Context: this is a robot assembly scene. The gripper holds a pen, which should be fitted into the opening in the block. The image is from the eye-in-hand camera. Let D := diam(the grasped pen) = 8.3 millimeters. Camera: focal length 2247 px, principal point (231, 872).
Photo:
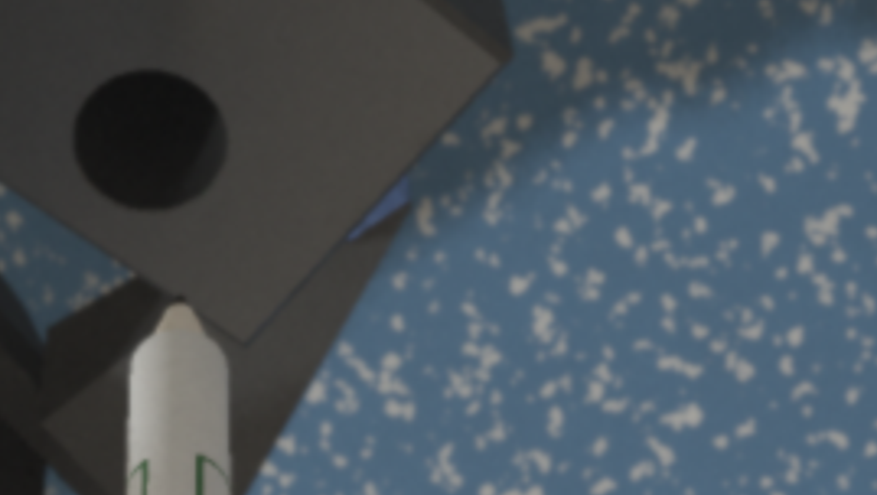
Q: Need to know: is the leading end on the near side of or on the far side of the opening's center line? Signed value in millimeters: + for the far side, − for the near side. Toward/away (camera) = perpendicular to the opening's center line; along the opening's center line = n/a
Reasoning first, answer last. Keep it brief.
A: Leading end at (180, 299), opening at (150, 143)
Gap along the axis ≈ 22.4 mm
Pushed straight in, it lands at (181, 172)
Its miss has a component of 28.5 px to the far side
Scale that way ≈ 9.62 px/mm
Offset = 28.5 / 9.62 = 3.0 mm
Answer: 3.0

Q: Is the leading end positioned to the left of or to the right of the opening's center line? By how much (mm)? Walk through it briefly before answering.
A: Leading end at (180, 299), opening at (150, 143)
Gap along the axis ≈ 22.4 mm
Pushed straight in, it lands at (181, 172)
Its miss has a component of 31.8 px right
Scale that way ≈ 10.45 px/mm
Offset = 31.8 / 10.45 = 3.0 mm
Answer: 3.0 mm right

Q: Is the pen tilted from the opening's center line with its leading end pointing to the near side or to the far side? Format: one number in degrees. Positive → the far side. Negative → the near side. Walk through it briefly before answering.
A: If it were straight, the pen would be seen about 32° from end-on
It's seen about 32° from end-on
Its tail end leans 32 - 32 = 0°
Answer: 0
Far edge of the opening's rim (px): (149, 211)
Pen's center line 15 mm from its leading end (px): (179, 395)
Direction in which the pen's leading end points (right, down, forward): [-0.01, -0.72, 0.69]
